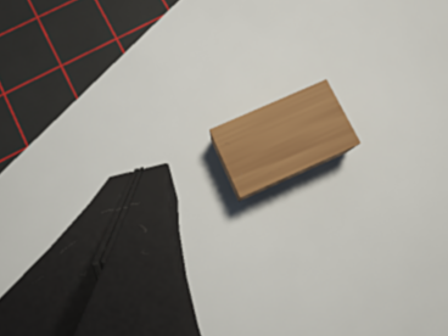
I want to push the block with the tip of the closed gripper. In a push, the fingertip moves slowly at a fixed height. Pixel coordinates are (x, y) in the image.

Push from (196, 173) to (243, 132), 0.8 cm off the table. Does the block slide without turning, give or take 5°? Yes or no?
No
